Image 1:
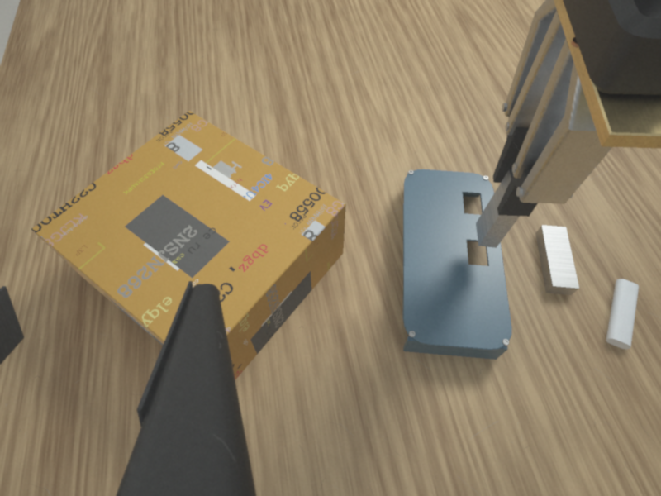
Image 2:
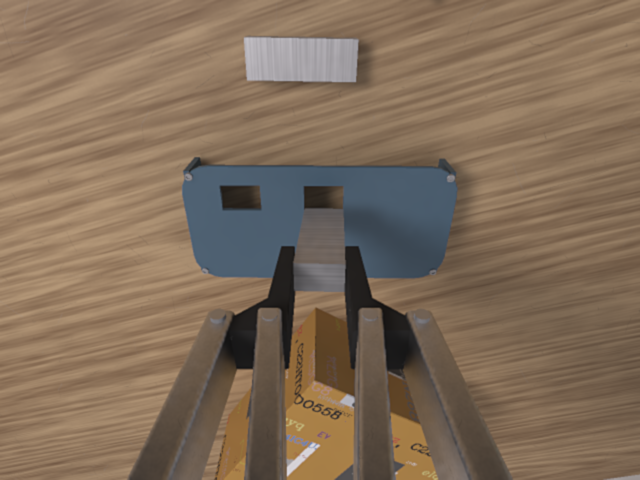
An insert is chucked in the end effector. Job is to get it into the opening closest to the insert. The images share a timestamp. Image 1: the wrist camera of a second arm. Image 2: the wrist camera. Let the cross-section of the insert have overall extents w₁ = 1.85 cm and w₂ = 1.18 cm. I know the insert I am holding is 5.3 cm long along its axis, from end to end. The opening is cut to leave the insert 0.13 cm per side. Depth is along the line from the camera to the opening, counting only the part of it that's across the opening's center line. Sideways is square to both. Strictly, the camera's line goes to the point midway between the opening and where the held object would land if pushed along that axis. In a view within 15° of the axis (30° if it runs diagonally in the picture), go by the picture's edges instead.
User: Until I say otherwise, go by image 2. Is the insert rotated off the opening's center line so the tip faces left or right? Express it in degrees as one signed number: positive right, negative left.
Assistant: 2
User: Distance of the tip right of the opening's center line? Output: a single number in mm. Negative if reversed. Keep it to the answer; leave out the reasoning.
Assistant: -0.1
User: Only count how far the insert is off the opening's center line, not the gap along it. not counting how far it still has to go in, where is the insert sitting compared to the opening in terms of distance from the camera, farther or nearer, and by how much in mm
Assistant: farther, 1.0 mm
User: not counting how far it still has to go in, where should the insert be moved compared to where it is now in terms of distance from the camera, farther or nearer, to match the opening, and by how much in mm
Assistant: nearer, 1.0 mm
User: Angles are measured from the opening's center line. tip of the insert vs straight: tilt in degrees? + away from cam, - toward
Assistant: +5°
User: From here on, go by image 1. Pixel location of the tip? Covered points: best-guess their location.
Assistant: [485, 235]
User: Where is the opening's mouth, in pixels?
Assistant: [477, 252]
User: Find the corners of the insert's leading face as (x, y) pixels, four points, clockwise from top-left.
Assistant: [475, 223], [492, 225], [496, 247], [478, 245]
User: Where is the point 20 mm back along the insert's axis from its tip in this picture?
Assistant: [498, 217]
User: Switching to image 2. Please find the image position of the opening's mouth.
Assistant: [323, 198]
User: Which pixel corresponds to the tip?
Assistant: [323, 219]
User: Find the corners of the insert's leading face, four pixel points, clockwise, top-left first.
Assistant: [304, 208], [343, 208], [342, 231], [305, 230]
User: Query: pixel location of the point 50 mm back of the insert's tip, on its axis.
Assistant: [319, 273]
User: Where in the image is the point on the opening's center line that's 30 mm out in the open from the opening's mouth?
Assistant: [324, 225]
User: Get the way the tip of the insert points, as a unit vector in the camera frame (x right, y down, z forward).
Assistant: [0.04, -0.44, 0.90]
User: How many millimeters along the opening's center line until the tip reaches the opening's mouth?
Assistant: 22.3 mm
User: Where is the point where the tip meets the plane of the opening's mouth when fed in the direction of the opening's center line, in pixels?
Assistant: [323, 200]
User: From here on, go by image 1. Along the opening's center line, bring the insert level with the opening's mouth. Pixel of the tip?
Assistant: [476, 252]
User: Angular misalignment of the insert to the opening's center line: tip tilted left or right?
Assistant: left
